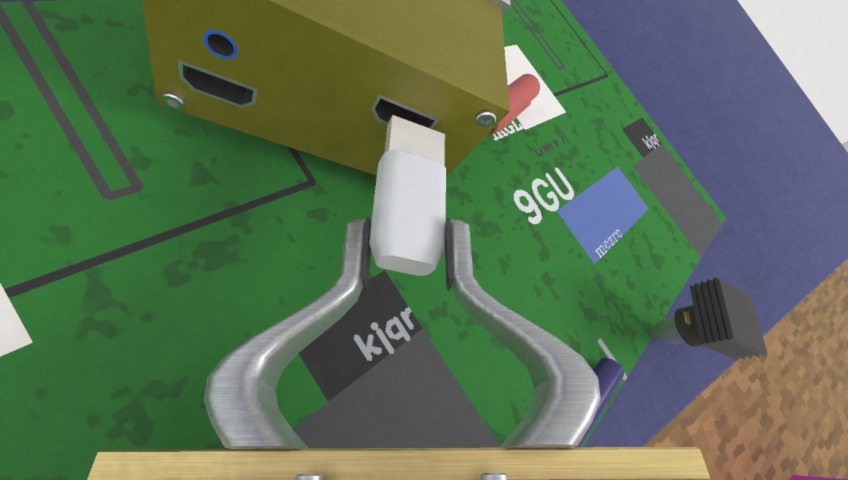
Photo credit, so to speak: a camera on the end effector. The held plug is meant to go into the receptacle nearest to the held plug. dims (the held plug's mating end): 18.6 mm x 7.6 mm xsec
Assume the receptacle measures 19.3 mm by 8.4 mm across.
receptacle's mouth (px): (403, 118)
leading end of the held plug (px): (414, 131)
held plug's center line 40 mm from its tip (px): (407, 238)
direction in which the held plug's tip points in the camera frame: [0.04, -0.89, 0.46]
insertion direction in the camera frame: [0.04, -0.89, 0.46]
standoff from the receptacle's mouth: 2.9 mm
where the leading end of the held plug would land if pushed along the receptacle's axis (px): (415, 125)
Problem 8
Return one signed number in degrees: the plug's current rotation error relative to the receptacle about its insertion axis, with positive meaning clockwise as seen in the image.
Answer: -2.3
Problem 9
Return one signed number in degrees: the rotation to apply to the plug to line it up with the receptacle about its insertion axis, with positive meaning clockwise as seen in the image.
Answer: 2.3
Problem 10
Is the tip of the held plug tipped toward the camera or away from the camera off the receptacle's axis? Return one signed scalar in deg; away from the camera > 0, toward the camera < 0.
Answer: 0.0
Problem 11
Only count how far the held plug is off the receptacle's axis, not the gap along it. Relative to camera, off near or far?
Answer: Far
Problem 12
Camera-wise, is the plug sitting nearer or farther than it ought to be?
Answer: farther
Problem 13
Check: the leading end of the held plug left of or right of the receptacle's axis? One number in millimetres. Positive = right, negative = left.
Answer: 4.2
